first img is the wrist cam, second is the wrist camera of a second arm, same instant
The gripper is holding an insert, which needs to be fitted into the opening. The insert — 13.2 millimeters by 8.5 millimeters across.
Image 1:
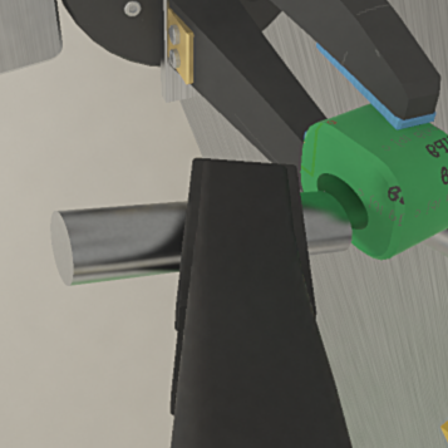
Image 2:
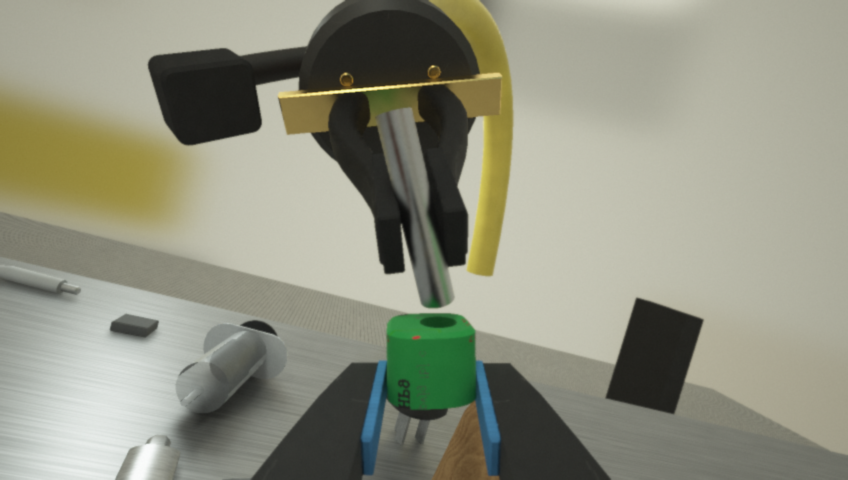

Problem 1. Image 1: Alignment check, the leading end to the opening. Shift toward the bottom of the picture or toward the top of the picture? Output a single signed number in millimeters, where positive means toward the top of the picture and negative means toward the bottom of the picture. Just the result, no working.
+2.2
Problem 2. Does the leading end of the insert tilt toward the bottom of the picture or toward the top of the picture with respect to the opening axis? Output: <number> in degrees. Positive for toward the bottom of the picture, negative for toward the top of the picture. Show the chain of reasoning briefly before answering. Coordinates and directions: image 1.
Leading end at [329, 220]
30 mm back along its center line: [163, 237]
If it were straight, that would be at [174, 292]
The difference has a component of 54.3 px toward the top of the picture
At about 6.8 px/mm, that's 54.3 / 6.8 = 8.0 mm
Its rear end leans asin(8.0 / 30) = 15° that way, so its leading end points toward the bottom of the picture
So: +15
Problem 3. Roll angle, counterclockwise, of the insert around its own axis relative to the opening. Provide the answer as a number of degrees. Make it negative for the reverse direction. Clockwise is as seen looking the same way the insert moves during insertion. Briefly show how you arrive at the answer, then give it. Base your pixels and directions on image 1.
Across its leading end, its midline runs from [323, 241] to [336, 199]
Matched to the opening, that would run from [322, 240] to [336, 199]
So it's rolled about 1° counterclockwise
So: +1
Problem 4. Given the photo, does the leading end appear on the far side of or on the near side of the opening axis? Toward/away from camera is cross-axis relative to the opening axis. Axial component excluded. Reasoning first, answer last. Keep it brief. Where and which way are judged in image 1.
Image 1: leading end at [329, 220], opening at [341, 201]
Image 2: leading end at [437, 299], opening at [438, 321]
Let g be the gap along the axis, d the offset away from image 1's camera, and s the offset downward in image 1
s ≈ 2.2 mm
In image 1 it looks 3.2 mm out along the axis: 0.82 g + 0.57 d - 0.01 s = 3.2
In image 2 it looks -0.1 mm across the axis (right is positive): 0.8 d + 0.6 s = -0.1
Solving: g = 5.2 mm, d = -1.8 mm
So: near side
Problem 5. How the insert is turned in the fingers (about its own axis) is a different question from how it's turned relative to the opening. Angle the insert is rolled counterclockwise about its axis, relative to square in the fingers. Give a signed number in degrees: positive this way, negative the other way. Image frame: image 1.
0
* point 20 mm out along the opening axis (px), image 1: [247, 243]
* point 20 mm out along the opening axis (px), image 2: [436, 238]
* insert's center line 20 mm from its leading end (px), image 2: [418, 220]
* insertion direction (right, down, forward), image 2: [0.02, 1.00, 0.02]
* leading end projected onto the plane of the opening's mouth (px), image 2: [437, 319]
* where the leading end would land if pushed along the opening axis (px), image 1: [352, 210]
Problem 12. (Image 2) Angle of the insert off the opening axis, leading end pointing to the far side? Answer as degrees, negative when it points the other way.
+11
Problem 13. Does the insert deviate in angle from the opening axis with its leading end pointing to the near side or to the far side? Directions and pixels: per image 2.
far side
